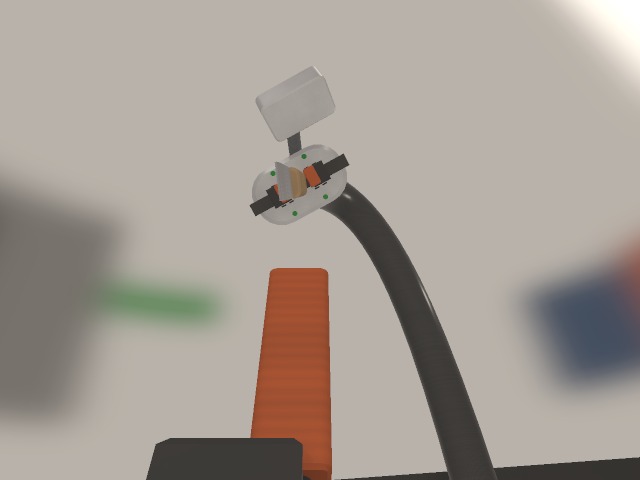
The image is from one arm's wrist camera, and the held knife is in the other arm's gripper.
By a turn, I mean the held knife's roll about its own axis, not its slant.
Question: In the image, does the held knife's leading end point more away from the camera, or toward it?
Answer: Toward
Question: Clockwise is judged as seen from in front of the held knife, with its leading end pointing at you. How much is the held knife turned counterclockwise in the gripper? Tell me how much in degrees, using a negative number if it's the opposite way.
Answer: -22
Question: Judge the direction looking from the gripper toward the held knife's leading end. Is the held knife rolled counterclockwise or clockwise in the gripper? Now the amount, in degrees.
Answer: 22 degrees counterclockwise
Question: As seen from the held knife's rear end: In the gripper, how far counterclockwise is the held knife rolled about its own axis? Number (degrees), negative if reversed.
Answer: 22
